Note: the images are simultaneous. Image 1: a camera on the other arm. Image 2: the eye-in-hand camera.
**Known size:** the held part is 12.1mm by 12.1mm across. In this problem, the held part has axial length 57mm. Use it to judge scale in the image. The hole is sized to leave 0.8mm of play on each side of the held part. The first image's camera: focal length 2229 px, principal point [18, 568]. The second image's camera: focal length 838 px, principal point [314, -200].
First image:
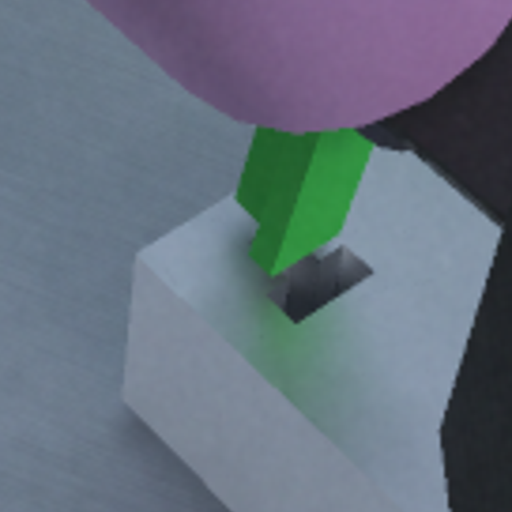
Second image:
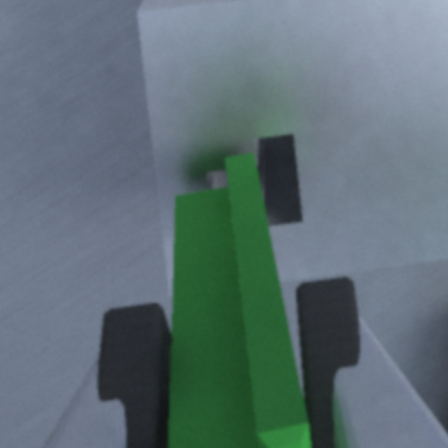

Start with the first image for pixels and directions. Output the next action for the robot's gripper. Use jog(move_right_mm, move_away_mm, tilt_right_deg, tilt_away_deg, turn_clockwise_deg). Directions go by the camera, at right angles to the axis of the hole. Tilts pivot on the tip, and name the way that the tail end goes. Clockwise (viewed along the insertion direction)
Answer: jog(4.2, -3.3, -6, 2, 0)
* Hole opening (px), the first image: [300, 264]
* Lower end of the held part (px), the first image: [273, 227]
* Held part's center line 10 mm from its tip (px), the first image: [289, 179]
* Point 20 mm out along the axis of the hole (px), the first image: [320, 159]
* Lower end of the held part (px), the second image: [217, 197]
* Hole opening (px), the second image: [253, 183]
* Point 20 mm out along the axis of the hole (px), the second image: [250, 260]
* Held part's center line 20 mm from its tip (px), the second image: [223, 271]
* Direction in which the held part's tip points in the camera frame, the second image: [-0.15, 0.01, 0.99]
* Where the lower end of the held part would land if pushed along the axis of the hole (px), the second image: [218, 189]
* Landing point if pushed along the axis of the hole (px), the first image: [271, 240]
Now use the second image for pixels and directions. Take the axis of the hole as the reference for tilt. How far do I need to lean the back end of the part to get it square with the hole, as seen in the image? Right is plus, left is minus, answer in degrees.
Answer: -5°
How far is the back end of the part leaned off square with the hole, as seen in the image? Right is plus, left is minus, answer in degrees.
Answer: 5°
